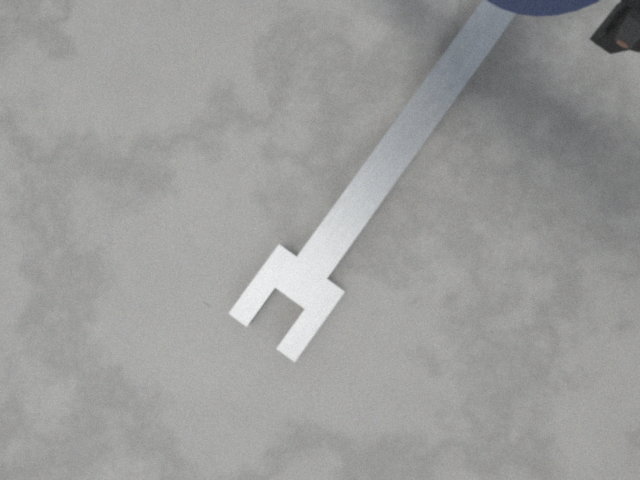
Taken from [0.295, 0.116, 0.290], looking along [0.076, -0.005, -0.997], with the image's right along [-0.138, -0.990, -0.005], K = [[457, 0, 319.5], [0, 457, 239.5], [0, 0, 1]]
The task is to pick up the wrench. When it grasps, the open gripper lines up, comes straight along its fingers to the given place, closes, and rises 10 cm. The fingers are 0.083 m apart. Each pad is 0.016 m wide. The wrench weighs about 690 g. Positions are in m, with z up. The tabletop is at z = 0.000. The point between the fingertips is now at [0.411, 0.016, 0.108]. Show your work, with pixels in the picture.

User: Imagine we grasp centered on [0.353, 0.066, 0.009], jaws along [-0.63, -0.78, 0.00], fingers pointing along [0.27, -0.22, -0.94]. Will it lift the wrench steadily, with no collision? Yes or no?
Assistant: Open fingertips: [332, 137] and [447, 205]
Their height above the table: 0.009 m
Way in: clear.
The fingers overlap it by 0.007 m from their tips.
Width at the pads: 0.022 m
Once gripped, the pads press on it about 5° from head-on.
Weight: about 690 g
Center of mass: [377, 177]
The pads can hold that.
Answer: Yes
